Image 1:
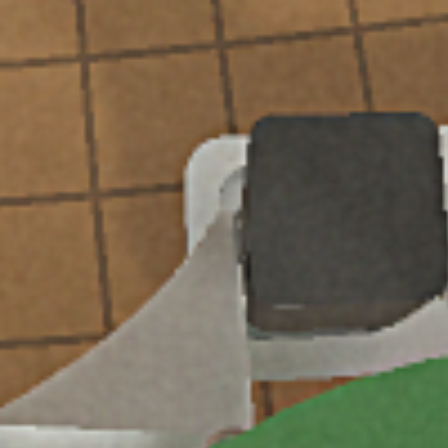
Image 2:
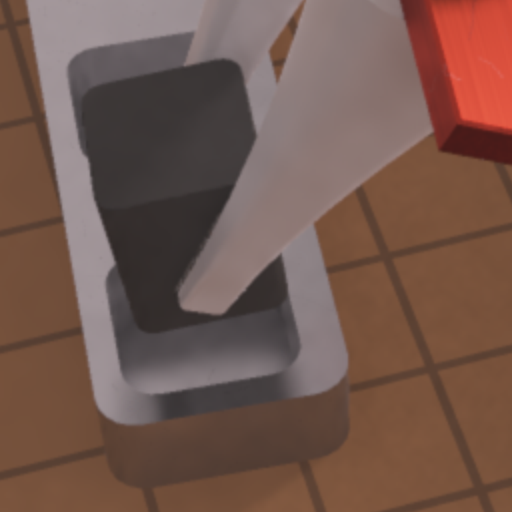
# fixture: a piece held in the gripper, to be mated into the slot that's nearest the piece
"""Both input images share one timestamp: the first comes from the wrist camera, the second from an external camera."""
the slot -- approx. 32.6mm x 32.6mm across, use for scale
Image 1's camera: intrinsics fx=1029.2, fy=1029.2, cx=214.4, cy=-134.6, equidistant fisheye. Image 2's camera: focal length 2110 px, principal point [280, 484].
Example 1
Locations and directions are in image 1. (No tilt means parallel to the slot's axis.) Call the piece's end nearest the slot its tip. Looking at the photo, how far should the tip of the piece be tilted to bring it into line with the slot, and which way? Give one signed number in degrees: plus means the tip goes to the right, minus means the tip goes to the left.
-1.9°
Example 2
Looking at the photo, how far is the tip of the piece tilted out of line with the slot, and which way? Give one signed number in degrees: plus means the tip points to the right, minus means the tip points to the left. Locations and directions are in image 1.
1.9°
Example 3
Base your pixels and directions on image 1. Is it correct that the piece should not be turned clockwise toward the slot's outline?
Yes
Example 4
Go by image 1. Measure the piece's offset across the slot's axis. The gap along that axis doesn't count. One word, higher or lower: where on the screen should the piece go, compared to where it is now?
higher
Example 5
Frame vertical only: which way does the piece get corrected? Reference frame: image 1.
Toward the top
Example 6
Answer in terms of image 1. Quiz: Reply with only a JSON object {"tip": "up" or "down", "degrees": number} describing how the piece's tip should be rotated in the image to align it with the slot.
{"tip": "up", "degrees": 5.9}
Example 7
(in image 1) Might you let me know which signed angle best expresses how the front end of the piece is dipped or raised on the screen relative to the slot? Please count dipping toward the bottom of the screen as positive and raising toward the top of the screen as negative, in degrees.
+5.9°
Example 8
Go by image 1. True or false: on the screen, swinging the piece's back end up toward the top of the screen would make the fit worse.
True
